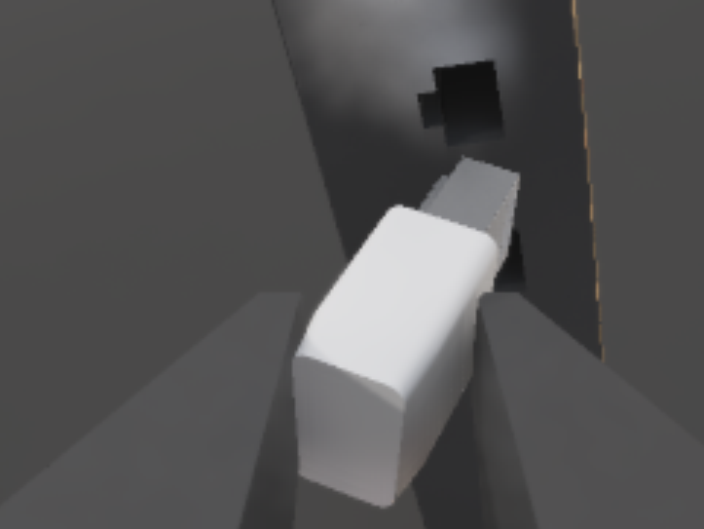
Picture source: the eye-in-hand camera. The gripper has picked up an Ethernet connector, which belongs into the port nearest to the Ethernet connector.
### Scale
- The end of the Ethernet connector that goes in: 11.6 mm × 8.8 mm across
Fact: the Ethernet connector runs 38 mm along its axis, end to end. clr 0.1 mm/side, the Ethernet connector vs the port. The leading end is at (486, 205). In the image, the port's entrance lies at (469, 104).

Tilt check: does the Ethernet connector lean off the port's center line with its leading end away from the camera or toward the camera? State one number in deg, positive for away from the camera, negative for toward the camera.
12

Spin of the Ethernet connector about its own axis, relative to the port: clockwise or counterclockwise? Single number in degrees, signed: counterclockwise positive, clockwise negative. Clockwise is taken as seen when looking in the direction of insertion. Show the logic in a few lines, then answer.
Across its leading end, its midline runs from (450, 193) to (523, 217)
Matched to the port, that would run from (450, 200) to (523, 210)
So it's rolled about 12° clockwise
=> -12

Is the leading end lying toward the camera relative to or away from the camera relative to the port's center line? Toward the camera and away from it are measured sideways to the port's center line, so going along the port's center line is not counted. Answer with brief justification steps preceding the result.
Leading end at (486, 205), port at (469, 104)
Gap along the axis ≈ 8.4 mm
Pushed straight in, it lands at (480, 154)
Its miss has a component of 51.1 px away from the camera
Scale that way ≈ 6.51 px/mm
Offset = 51.1 / 6.51 = 7.8 mm
=> away

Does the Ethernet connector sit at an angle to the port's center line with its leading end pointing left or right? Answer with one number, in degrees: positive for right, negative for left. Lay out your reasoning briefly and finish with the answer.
Leading end at (486, 205)
30 mm back along its center line: (378, 380)
If it were straight, that would be at (511, 426)
The difference has a component of 126.5 px left
At about 10.46 px/mm, that's 126.5 / 10.46 = 12.1 mm
Its tail end leans asin(12.1 / 30) = 24° that way, so its leading end points right
=> 24

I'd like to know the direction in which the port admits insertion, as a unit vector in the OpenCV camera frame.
[-0.03, -0.73, 0.69]

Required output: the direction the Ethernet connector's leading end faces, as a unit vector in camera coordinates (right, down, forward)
[0.40, -0.57, 0.72]
